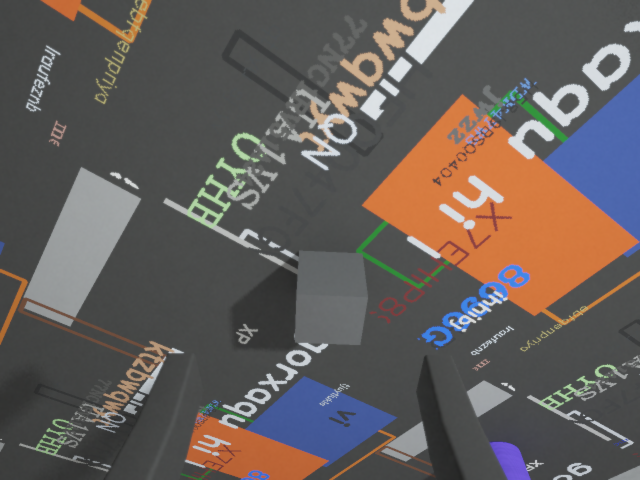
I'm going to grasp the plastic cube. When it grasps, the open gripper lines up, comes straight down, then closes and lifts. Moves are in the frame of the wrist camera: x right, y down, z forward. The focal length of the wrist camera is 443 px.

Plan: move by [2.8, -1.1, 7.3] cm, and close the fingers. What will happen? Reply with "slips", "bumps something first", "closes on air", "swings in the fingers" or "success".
bumps something first

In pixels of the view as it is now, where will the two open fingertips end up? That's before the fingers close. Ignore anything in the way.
[303, 301] and [445, 303]
